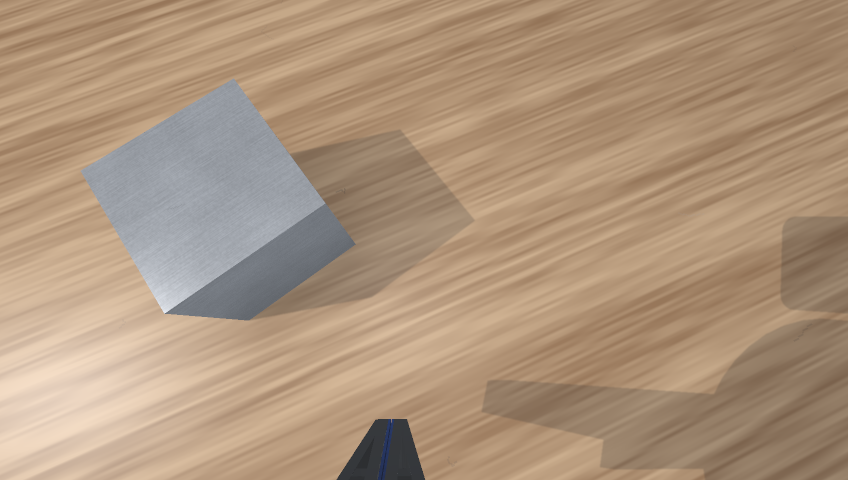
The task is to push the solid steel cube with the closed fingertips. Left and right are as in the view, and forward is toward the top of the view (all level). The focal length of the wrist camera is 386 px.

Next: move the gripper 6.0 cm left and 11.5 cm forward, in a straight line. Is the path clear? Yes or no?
No

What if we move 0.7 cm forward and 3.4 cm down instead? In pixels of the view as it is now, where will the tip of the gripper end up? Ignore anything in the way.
(400, 393)

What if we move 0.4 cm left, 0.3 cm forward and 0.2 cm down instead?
(379, 425)
